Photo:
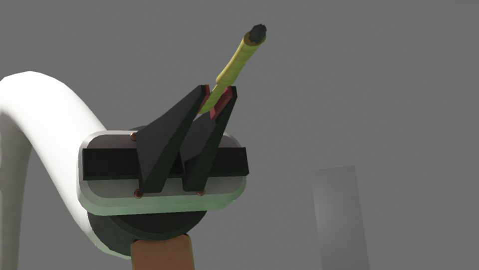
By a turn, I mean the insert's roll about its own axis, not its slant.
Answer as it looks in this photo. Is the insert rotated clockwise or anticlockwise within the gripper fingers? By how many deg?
27° anticlockwise
